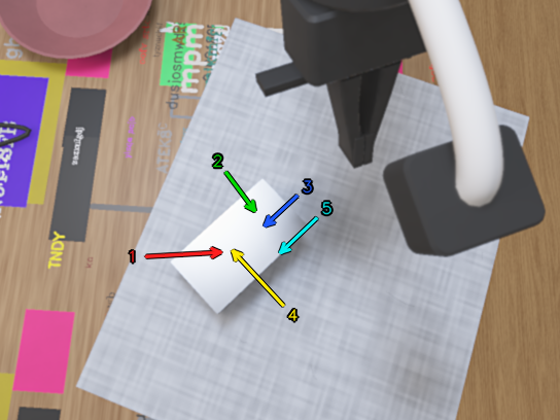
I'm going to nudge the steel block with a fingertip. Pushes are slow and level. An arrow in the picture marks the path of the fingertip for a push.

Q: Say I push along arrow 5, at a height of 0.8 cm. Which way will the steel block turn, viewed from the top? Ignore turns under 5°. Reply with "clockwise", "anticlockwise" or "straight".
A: clockwise
